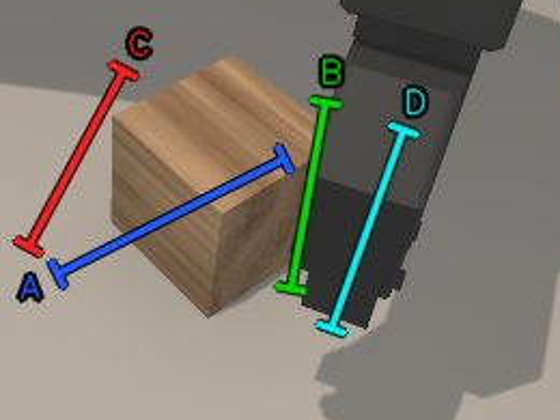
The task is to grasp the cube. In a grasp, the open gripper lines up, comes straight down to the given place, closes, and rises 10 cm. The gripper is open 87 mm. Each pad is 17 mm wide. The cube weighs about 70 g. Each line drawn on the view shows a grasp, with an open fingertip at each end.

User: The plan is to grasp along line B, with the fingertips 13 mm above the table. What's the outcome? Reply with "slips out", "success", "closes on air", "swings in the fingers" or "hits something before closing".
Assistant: slips out
